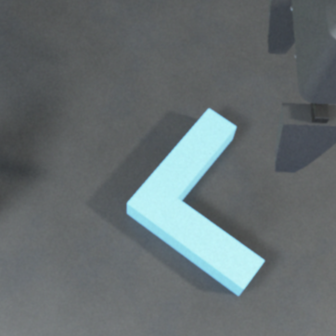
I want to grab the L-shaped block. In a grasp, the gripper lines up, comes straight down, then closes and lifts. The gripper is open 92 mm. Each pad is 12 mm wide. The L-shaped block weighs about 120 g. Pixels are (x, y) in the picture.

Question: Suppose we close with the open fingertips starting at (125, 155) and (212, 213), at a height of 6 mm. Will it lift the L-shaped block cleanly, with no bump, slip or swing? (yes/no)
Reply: yes
